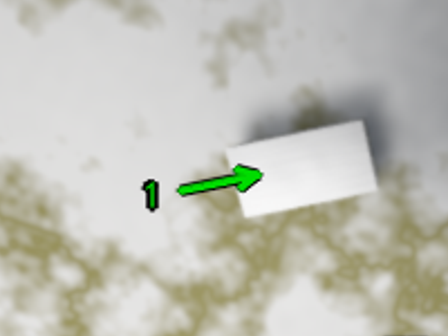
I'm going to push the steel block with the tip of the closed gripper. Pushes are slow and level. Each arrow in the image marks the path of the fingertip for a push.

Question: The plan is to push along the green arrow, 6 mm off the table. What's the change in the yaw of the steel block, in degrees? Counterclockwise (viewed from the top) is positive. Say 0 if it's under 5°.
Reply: 0

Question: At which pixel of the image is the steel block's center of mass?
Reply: [307, 166]

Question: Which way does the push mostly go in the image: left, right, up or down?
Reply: right
